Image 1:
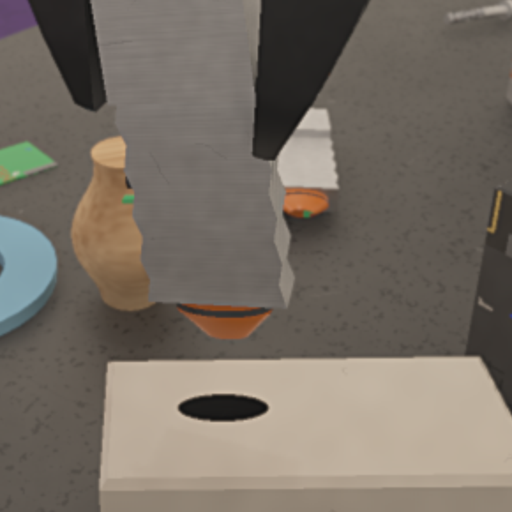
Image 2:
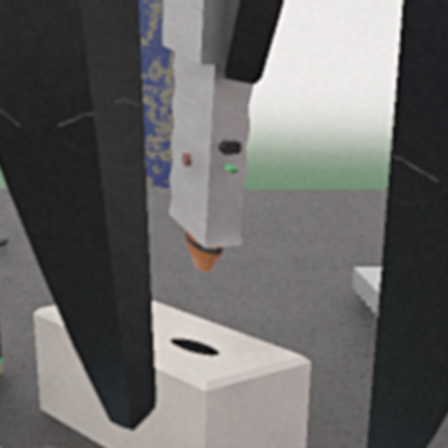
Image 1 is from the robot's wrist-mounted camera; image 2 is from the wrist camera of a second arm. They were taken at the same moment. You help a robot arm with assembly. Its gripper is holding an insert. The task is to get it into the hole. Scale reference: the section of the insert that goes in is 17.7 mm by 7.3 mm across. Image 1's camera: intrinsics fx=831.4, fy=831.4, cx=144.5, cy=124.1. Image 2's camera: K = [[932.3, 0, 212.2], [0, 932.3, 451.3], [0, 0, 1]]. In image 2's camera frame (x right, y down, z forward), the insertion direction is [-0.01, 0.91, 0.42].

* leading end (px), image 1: (227, 333)
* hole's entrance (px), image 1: (223, 407)
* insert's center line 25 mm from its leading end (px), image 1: (210, 214)
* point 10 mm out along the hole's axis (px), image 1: (224, 367)
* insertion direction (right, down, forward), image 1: [0.02, 0.91, 0.42]
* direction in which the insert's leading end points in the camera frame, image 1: [0.15, 0.92, 0.37]
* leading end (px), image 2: (202, 266)
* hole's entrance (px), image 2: (194, 346)
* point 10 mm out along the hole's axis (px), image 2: (194, 308)
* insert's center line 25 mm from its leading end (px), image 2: (207, 164)
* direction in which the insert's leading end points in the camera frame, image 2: [-0.06, 0.84, 0.53]
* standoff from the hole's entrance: 20.2 mm
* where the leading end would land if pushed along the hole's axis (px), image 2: (201, 344)
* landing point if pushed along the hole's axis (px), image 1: (225, 417)

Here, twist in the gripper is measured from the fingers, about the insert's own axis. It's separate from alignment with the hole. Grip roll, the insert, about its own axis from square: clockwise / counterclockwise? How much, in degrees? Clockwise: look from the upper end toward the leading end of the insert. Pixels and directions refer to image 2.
9 degrees counterclockwise

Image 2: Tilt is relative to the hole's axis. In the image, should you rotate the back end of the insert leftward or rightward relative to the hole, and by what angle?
Leftward, 2°

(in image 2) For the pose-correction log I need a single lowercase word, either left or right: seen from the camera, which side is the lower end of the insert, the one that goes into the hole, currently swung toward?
left

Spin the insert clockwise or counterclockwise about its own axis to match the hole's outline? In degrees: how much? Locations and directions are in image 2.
17 degrees counterclockwise

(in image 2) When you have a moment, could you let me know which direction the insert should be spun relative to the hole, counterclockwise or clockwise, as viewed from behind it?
Counterclockwise

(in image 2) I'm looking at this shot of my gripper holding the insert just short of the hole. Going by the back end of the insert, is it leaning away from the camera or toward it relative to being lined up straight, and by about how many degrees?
Toward the camera, 8°

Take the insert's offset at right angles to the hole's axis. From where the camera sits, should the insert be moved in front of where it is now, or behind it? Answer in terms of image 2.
in front

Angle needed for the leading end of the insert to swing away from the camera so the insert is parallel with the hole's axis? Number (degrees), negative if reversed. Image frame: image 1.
2
